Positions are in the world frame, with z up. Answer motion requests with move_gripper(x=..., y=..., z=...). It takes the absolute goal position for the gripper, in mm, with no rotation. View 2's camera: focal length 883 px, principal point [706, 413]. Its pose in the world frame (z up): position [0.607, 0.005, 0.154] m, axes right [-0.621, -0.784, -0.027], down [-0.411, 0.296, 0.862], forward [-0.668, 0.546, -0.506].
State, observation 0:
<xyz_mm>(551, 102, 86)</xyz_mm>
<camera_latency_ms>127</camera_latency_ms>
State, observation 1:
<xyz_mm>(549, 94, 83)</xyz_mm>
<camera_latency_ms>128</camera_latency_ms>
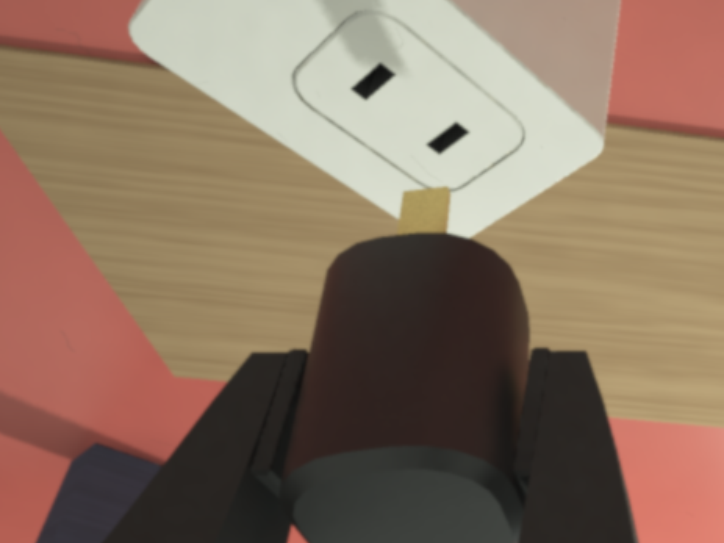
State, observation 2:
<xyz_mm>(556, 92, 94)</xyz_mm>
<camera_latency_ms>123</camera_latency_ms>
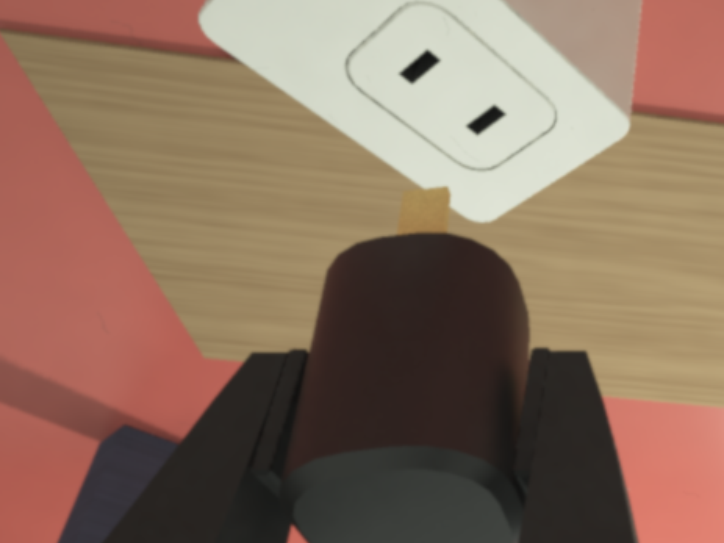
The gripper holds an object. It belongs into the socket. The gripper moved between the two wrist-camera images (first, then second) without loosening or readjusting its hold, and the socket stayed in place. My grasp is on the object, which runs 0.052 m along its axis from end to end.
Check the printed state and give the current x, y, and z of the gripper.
(556, 92, 94)
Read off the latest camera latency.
123 ms
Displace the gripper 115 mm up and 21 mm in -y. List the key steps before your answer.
Now at (556, 92, 94)
Move by (0, -21, 115)
x: 556 + 0 = 556
y: 92 - 21 = 71
z: 94 + 115 = 209
Answer: move_gripper(x=556, y=71, z=209)
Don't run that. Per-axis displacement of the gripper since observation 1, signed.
(7, -2, 11)
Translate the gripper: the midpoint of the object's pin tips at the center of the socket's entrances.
move_gripper(x=560, y=90, z=71)
